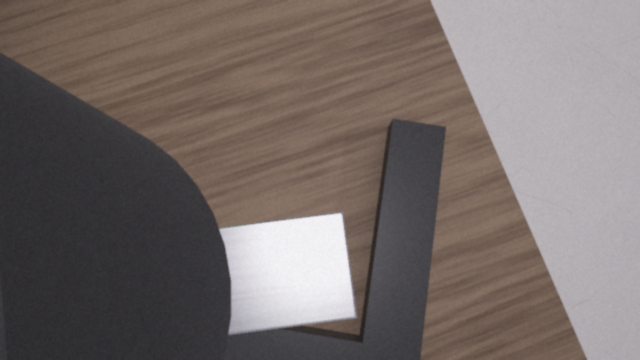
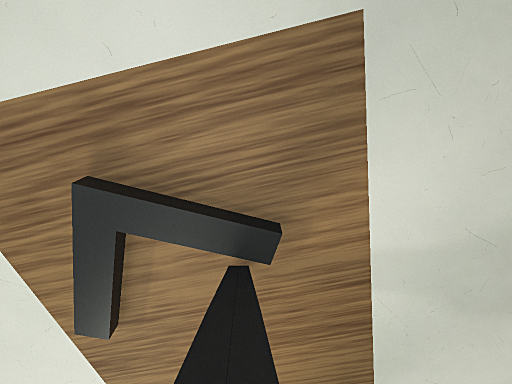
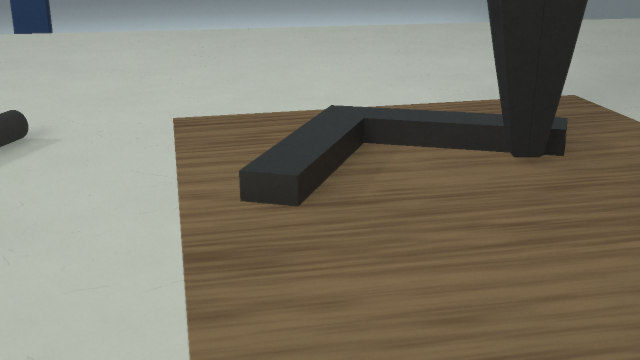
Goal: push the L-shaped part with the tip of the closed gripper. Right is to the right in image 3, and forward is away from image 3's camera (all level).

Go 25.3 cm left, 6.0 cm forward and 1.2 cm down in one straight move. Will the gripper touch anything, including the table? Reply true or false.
true
